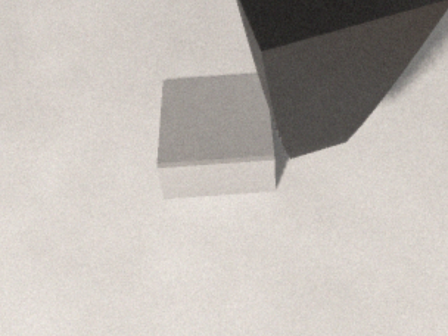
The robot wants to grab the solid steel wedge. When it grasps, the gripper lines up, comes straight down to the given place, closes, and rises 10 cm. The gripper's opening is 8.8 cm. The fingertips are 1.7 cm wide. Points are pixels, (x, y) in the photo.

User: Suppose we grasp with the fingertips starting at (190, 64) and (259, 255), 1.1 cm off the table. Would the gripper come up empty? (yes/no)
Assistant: yes
